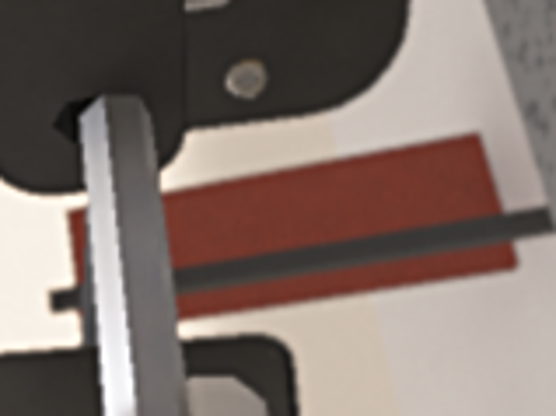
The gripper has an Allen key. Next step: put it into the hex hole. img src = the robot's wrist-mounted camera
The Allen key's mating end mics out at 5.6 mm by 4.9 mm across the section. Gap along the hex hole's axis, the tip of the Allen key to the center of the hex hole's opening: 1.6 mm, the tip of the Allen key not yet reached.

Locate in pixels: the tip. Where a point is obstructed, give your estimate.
(115, 114)
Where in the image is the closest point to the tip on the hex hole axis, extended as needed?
(89, 135)
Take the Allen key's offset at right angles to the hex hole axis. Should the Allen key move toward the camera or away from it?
away
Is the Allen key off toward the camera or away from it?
toward
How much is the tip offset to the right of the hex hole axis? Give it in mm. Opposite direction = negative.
+2.3
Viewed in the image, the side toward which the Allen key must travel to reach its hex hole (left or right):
Left
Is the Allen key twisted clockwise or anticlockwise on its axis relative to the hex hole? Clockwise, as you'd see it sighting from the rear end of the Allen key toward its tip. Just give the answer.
Clockwise
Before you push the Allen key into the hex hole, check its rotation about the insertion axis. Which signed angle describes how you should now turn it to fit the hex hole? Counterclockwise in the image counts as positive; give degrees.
+13°
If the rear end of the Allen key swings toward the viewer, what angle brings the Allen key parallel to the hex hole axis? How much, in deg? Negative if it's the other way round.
0
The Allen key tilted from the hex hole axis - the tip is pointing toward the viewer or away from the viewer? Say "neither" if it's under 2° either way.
neither
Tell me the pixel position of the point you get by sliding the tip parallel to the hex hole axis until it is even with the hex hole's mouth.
(113, 99)
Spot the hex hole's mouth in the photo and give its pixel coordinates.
(87, 120)
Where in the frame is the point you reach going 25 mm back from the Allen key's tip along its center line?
(144, 383)
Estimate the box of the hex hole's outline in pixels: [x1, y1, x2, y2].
[53, 96, 122, 143]
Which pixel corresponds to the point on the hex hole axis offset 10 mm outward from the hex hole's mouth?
(96, 214)
